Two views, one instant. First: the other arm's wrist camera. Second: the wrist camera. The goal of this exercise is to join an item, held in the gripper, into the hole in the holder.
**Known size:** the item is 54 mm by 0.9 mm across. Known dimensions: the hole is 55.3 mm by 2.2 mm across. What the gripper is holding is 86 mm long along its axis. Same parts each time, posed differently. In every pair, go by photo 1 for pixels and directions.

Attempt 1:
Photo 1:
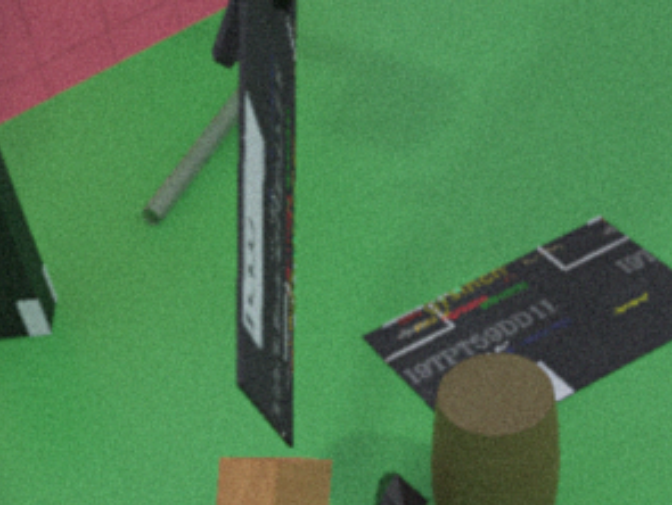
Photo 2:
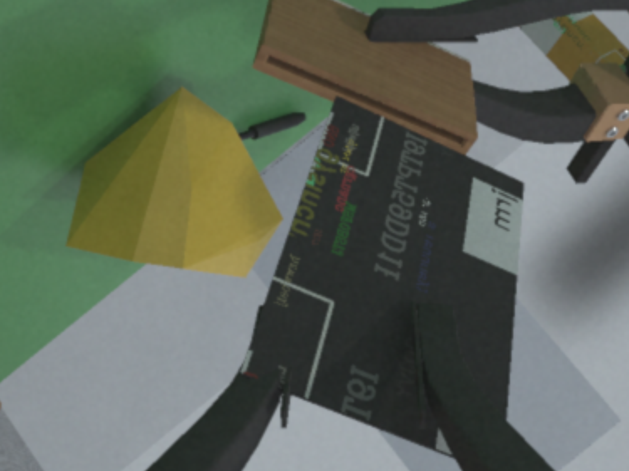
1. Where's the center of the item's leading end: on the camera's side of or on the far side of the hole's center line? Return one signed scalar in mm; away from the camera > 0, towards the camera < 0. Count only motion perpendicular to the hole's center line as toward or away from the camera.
-17.8
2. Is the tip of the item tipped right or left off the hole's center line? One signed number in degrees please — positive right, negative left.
+4
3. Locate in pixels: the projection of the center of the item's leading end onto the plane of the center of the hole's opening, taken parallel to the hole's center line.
(266, 459)
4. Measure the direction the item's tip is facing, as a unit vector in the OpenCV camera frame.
[-0.01, 1.00, -0.04]

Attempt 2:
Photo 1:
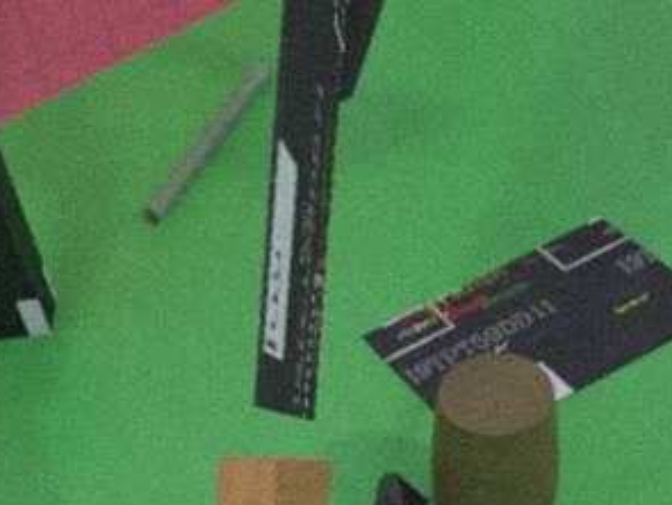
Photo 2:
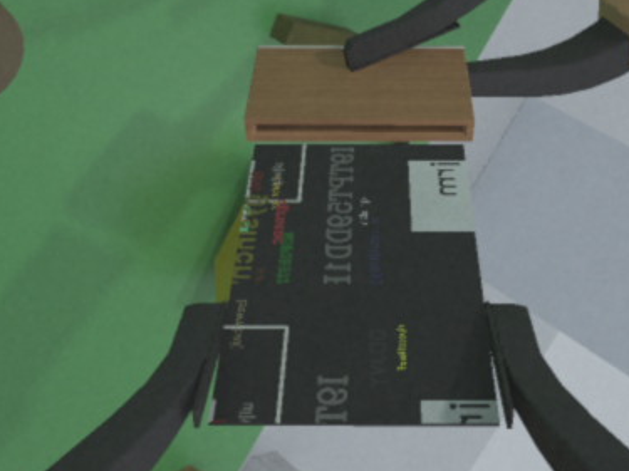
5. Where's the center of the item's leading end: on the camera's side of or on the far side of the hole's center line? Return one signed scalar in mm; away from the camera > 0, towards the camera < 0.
0.0
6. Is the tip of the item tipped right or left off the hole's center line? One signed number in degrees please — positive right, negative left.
0
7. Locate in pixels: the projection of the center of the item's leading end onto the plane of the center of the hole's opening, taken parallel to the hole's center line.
(285, 458)
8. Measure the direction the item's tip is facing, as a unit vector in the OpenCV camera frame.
[-0.07, 0.99, 0.09]
